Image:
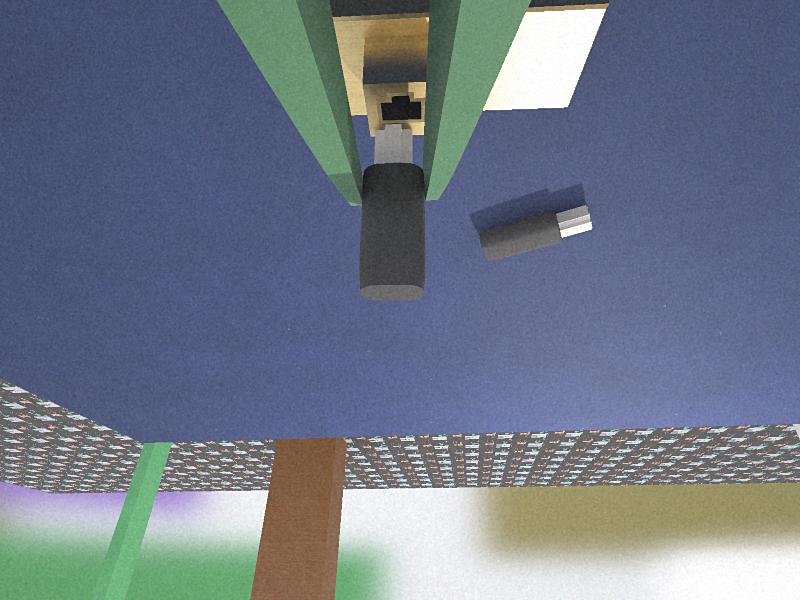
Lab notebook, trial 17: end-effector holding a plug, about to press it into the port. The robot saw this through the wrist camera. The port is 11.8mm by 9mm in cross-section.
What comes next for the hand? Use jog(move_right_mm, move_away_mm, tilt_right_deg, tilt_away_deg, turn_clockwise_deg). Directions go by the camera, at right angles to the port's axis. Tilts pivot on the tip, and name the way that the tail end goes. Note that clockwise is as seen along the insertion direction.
jog(2.2, -10.3, 0, 0, -1)
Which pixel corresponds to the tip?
(394, 136)
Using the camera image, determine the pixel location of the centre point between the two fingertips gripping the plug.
(393, 189)
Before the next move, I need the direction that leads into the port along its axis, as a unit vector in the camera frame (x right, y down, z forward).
[0.00, -0.93, 0.37]
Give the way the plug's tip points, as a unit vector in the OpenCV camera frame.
[0.01, -0.93, 0.37]
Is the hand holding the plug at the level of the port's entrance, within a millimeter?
Yes
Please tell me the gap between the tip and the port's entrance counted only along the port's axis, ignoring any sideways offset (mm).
0.2
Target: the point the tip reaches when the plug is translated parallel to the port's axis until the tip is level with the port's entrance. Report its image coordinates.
(394, 136)
